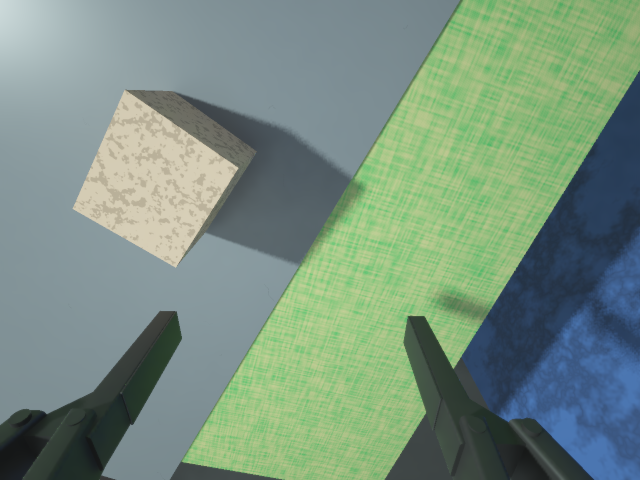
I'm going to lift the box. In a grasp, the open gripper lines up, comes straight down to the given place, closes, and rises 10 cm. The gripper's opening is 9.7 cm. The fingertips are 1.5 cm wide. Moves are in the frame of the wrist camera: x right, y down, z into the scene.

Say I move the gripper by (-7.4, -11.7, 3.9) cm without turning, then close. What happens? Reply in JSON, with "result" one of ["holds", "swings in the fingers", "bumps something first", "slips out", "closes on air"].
{"result": "slips out"}

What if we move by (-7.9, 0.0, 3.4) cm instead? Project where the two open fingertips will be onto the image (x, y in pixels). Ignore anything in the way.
(60, 307) and (241, 311)

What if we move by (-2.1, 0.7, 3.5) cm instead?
(168, 321) and (348, 325)
